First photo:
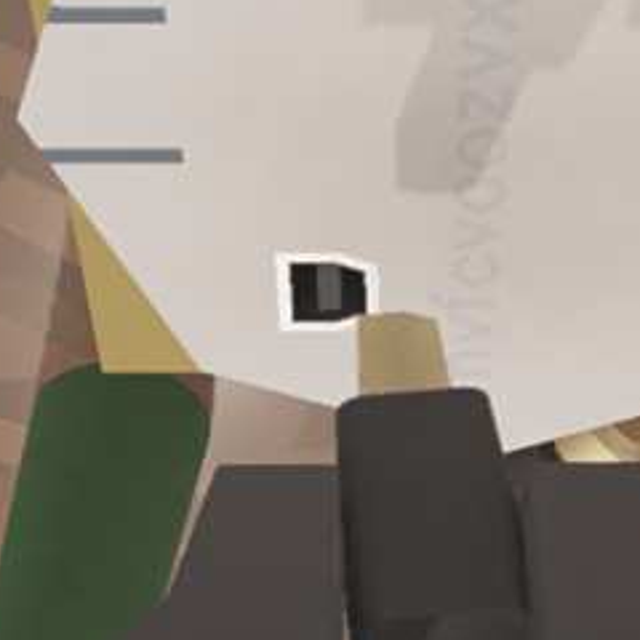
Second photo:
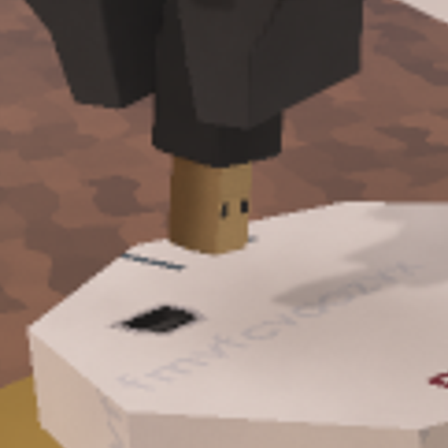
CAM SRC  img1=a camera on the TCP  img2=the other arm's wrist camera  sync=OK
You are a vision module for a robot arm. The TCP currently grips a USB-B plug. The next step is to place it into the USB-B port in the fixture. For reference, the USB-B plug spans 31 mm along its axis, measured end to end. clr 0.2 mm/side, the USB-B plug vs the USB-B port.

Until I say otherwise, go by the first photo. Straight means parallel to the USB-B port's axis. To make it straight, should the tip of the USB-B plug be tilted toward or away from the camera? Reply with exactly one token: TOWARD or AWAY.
TOWARD
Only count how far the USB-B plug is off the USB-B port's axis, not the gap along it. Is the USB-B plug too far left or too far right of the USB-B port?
right
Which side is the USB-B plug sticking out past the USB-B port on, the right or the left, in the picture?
right
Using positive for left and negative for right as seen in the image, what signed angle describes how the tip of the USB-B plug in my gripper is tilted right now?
6°
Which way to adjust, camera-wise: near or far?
Far.
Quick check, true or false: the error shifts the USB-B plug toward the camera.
True
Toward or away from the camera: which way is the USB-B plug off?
Toward the camera
